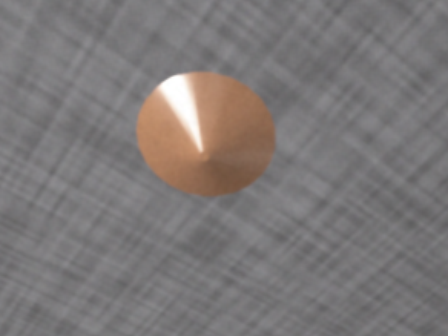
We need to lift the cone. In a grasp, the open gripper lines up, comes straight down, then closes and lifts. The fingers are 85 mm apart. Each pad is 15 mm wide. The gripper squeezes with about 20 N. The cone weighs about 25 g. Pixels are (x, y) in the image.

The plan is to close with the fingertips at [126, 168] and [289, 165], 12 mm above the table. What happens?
It slips out of the fingers as they lift.
